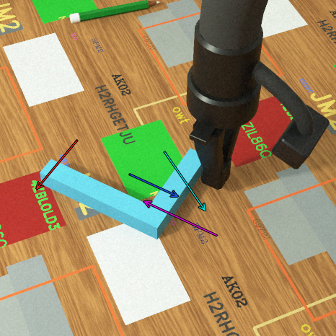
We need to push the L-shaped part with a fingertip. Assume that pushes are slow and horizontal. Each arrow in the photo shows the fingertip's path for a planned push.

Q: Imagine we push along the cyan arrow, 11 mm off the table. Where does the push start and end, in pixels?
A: From [164, 152] to [204, 210]

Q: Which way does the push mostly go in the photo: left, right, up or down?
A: down

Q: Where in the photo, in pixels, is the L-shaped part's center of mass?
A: [132, 193]

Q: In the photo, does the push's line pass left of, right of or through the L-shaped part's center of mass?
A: Right of it

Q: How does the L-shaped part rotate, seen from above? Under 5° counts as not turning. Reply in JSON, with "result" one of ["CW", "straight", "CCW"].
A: {"result": "CW"}
